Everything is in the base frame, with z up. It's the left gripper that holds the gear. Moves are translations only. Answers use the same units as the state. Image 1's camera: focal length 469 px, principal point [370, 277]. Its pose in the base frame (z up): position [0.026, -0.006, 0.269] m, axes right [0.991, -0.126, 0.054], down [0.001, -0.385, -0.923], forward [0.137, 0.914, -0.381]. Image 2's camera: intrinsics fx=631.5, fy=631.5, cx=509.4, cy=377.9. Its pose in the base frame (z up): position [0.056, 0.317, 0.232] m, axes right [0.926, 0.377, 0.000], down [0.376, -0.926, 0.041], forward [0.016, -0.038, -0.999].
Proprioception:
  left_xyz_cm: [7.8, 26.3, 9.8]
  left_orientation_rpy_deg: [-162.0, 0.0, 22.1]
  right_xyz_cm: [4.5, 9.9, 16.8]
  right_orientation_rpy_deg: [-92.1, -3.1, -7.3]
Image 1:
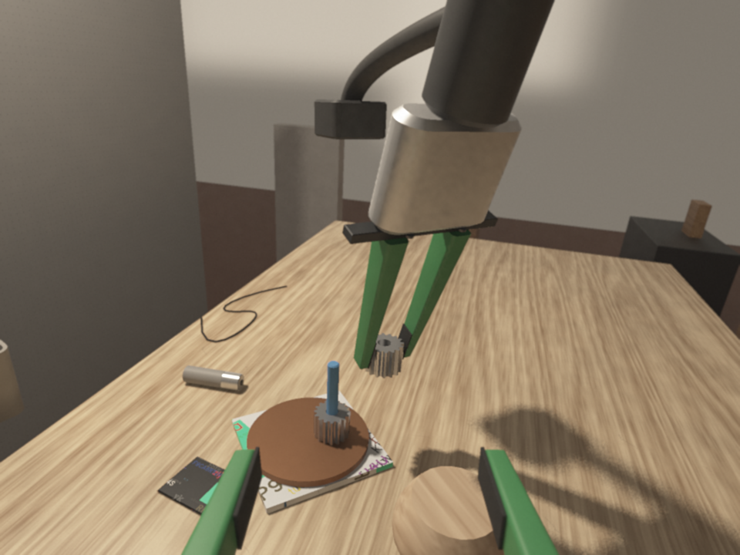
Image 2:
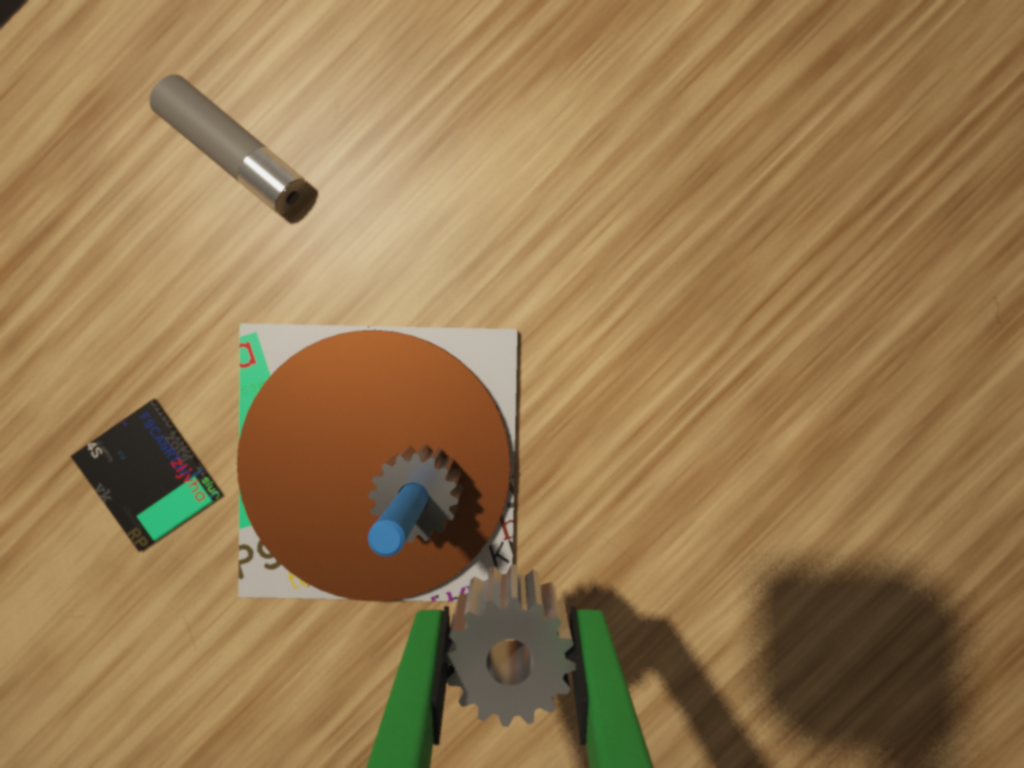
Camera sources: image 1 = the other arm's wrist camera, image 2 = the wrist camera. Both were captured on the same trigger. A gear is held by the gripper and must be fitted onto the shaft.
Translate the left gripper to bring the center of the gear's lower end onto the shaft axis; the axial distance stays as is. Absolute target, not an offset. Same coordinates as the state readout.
[4.5, 27.0, 9.8]
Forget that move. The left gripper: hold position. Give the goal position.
[7.8, 26.3, 9.8]
